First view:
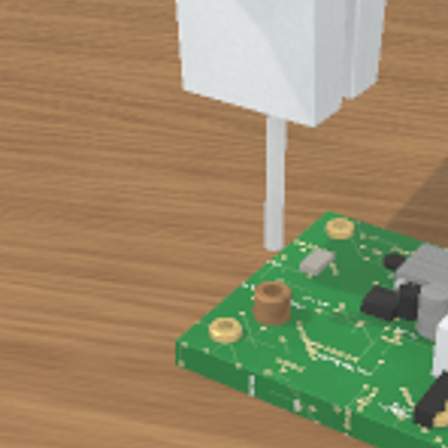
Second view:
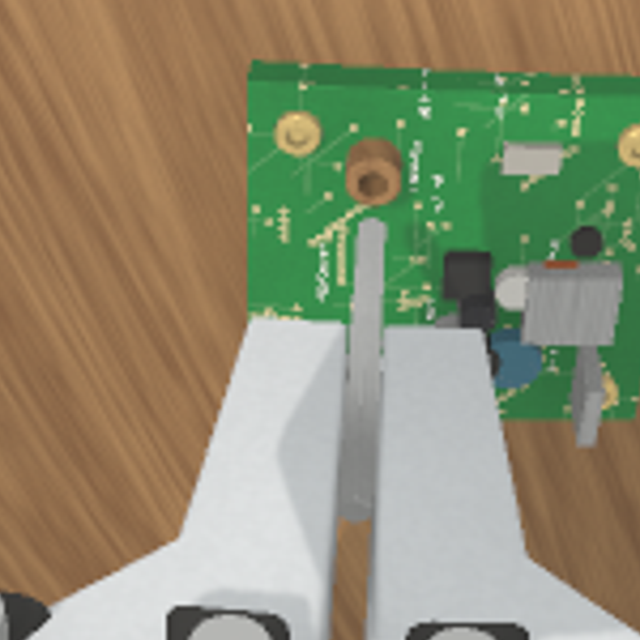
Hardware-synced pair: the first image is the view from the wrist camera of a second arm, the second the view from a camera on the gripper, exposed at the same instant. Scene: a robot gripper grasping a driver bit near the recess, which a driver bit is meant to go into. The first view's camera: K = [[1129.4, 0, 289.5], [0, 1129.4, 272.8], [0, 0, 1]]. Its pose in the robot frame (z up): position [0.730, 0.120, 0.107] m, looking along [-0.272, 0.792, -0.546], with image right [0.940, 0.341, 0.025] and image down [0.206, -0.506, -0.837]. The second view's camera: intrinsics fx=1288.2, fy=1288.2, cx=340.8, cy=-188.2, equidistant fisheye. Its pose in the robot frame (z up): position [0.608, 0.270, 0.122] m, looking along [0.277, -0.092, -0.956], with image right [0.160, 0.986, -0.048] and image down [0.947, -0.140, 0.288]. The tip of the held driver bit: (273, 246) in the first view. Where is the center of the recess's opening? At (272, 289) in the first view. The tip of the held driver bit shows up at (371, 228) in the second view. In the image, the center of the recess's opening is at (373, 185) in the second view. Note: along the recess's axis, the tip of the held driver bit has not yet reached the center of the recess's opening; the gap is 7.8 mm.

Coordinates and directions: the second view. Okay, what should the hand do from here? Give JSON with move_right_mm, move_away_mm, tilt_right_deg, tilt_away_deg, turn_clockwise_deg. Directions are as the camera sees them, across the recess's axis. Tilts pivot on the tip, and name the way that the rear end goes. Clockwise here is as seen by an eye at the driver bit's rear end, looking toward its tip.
{"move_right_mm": -0.1, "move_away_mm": 0.0, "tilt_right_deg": 0, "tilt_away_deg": 0, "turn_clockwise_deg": 0}
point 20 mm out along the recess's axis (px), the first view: (275, 175)
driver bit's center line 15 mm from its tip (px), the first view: (275, 158)
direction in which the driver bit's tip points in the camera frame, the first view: [-0.03, 0.83, 0.55]
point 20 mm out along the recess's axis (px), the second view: (367, 305)
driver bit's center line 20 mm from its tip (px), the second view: (364, 362)
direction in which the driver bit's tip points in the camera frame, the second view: [0.05, -0.29, 0.95]
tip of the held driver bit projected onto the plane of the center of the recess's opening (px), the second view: (373, 185)
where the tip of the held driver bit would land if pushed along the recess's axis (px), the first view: (272, 289)
